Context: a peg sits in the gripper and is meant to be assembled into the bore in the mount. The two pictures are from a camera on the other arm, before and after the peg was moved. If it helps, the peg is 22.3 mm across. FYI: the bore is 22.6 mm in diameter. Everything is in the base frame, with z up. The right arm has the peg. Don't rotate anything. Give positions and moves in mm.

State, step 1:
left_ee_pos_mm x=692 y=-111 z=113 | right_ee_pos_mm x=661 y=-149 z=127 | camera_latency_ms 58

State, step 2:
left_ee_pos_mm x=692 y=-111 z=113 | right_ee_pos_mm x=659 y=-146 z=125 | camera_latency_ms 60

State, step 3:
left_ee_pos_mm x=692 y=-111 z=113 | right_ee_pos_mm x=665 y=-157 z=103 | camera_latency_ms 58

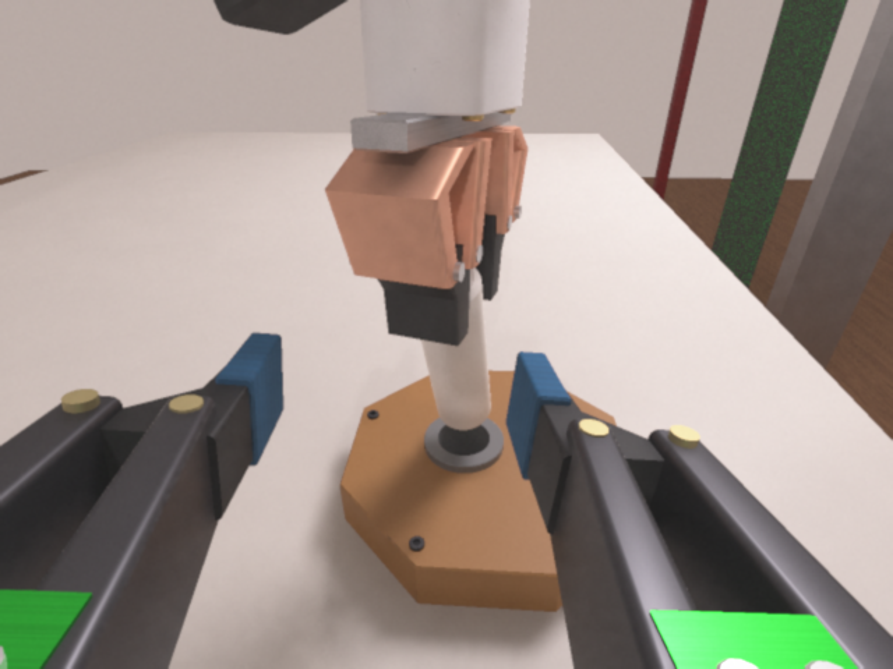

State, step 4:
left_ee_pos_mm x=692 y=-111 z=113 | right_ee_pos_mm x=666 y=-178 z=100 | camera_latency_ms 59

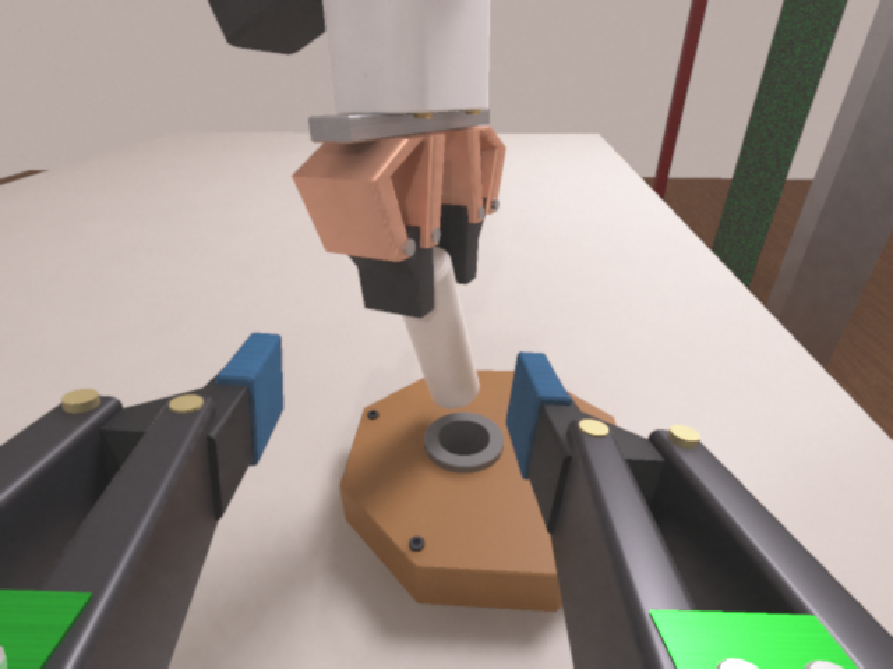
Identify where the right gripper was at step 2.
x=659 y=-146 z=125
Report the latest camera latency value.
59 ms
